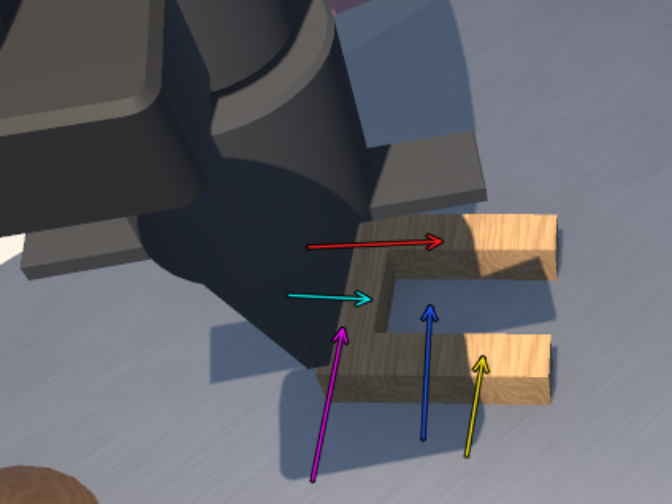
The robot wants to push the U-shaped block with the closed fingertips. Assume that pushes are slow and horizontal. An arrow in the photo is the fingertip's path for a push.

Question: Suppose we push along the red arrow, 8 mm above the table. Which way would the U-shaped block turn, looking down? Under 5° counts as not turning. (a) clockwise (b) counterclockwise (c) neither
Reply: a

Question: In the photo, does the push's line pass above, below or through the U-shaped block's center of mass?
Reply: Above it

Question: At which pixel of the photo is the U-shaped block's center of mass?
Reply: [429, 305]

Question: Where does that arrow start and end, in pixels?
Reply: From [308, 247] to [440, 241]
